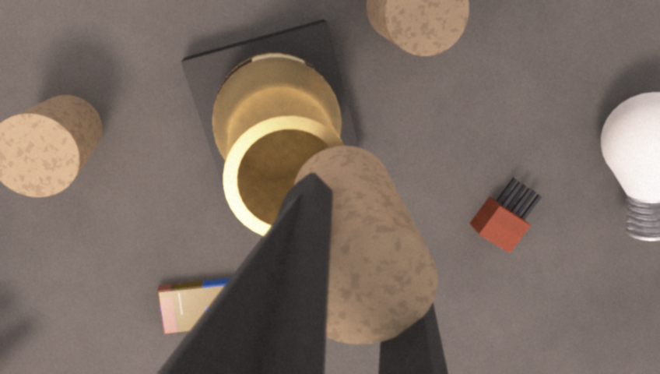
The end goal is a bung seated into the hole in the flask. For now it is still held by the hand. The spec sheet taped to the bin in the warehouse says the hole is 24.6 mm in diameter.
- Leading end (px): [342, 190]
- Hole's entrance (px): [289, 179]
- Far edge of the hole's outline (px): [305, 225]
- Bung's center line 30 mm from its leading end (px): [360, 263]
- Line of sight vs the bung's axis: 28°
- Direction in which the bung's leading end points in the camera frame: [-0.10, -0.45, 0.89]
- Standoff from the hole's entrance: 2.6 mm
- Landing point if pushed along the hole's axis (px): [340, 187]
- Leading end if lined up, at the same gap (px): [290, 183]
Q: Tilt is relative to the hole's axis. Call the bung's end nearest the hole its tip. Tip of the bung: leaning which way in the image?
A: Right
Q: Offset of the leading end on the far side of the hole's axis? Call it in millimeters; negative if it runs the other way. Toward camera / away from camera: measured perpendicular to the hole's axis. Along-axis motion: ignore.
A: 5.7
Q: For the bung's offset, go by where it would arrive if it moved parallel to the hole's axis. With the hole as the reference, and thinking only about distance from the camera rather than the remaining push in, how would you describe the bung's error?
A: Further from the camera than the target
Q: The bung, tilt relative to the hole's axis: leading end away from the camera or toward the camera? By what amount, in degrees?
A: Toward, 7°
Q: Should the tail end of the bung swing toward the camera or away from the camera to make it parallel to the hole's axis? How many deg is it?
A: Toward, 7°
